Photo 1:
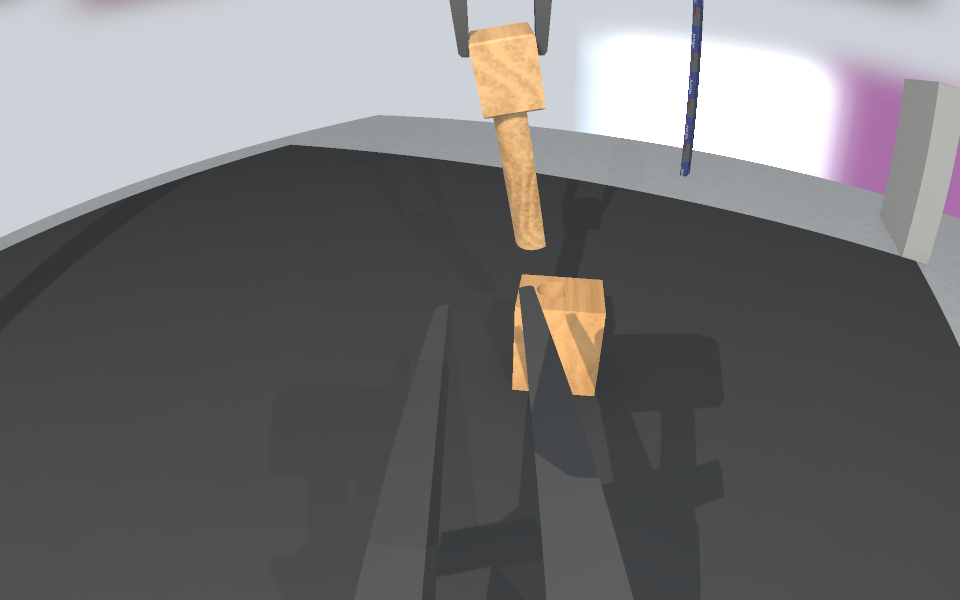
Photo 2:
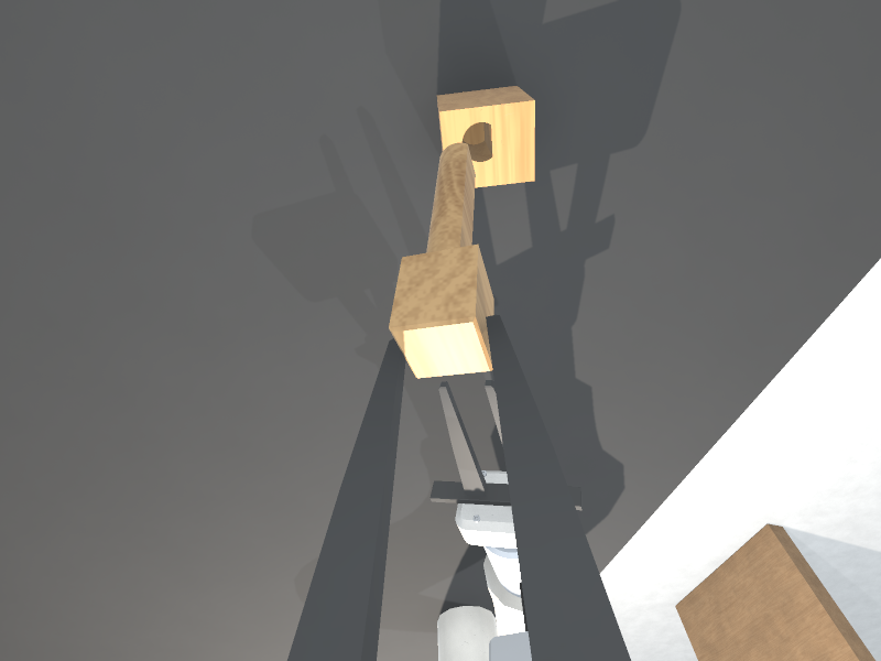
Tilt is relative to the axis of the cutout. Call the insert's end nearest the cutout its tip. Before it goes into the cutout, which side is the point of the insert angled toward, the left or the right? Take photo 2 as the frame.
It's angled toward the right.
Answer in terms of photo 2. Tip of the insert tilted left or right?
Right
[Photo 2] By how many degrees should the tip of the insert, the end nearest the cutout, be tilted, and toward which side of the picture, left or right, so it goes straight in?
6° to the left
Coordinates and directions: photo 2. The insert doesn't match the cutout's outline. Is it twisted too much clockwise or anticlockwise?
anticlockwise
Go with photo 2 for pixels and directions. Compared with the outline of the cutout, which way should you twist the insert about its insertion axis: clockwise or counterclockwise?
Twist it clockwise.
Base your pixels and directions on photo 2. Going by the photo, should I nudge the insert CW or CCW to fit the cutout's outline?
Nudge it 10° CW.
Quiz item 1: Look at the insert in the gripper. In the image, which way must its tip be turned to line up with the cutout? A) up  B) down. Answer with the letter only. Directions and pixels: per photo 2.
B
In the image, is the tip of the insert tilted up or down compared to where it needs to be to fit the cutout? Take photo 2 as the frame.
up
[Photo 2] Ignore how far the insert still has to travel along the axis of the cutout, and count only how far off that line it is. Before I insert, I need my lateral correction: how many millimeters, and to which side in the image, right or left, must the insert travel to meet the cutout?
12.1 mm, right
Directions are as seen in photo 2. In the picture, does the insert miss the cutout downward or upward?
It misses downward in the picture.
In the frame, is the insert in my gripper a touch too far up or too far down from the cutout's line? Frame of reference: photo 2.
down
